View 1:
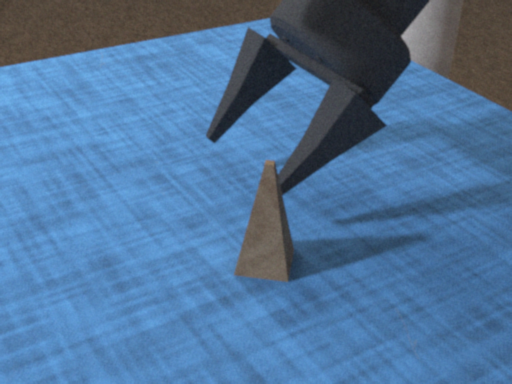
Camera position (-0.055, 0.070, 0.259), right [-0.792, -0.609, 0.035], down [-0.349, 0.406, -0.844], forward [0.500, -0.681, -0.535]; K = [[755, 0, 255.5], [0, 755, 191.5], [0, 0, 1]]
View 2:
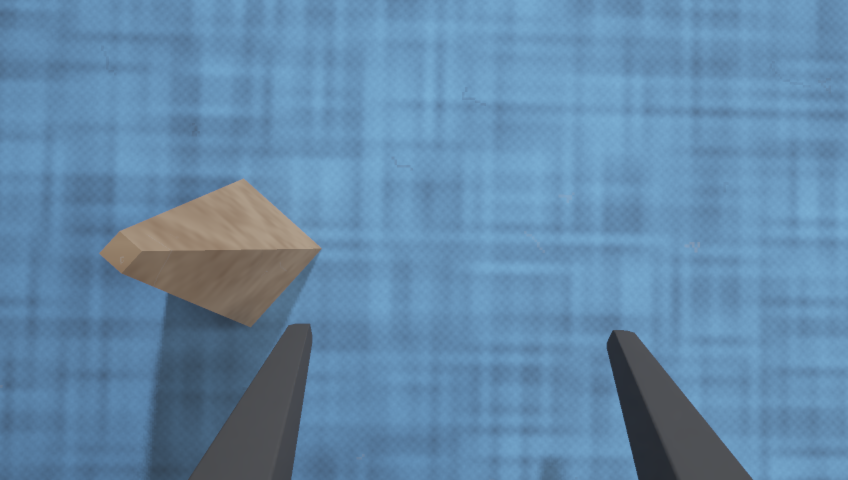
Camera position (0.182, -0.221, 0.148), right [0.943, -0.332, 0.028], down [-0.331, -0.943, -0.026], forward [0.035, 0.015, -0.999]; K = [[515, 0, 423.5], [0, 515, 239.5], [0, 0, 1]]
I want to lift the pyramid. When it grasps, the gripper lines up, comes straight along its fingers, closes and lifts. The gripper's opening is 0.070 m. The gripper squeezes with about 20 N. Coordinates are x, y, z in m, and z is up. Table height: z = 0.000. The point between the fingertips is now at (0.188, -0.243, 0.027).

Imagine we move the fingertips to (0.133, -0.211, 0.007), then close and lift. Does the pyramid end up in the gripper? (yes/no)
no

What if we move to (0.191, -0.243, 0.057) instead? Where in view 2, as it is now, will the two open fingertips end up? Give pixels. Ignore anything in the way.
(295, 351) and (691, 358)

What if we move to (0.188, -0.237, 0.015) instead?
(312, 301) and (583, 307)
